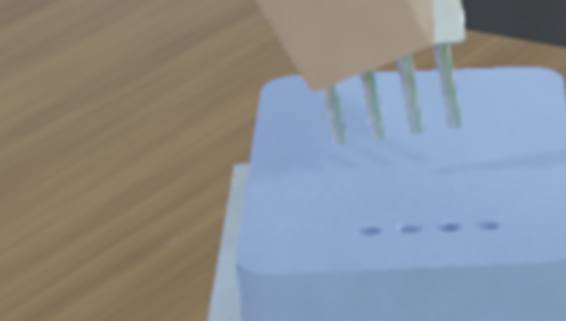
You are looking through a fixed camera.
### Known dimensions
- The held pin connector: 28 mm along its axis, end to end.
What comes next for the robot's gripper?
Swing the held pin connector's rear end 6° right, pivoting on its lower end. Move the held pin connector 2 mm right and 9 mm to the near side. Then slide it straight in.
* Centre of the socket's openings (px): (429, 226)
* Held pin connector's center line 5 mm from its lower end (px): (389, 84)
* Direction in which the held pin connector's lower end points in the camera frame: [0.11, 0.89, 0.45]
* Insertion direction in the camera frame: [-0.01, 0.90, 0.44]
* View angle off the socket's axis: 64°
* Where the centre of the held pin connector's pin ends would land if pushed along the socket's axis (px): (401, 183)
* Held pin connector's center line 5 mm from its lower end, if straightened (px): (395, 83)
